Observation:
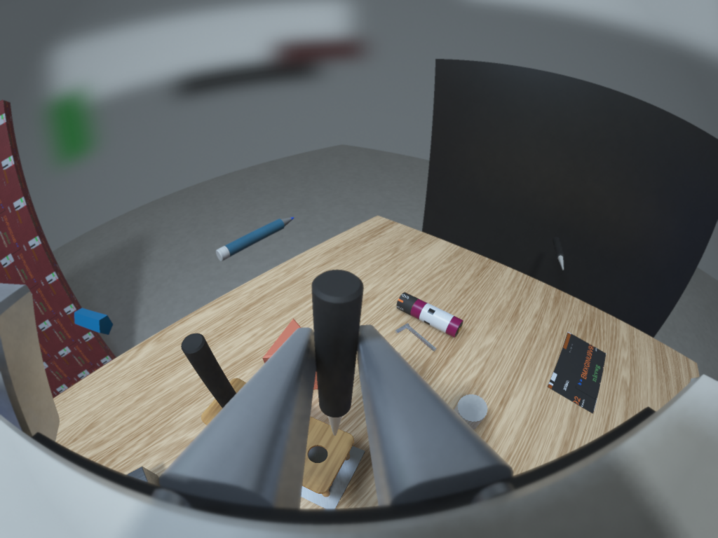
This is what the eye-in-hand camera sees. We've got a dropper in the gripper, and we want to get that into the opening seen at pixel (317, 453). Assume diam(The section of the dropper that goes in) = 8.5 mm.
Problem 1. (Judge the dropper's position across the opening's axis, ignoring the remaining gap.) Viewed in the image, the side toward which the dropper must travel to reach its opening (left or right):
Left

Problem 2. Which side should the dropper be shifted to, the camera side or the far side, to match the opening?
The camera side, 2.6 mm.

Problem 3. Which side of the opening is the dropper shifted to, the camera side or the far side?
The far side, 2.6 mm.

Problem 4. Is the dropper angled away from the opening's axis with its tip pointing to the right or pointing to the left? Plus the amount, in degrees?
Left, 4°

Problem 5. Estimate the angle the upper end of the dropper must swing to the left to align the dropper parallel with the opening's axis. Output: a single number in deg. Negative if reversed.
4
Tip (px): [334, 434]
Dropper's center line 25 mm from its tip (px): [335, 414]
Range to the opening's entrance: 16.7 cm
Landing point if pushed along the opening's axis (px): [337, 444]
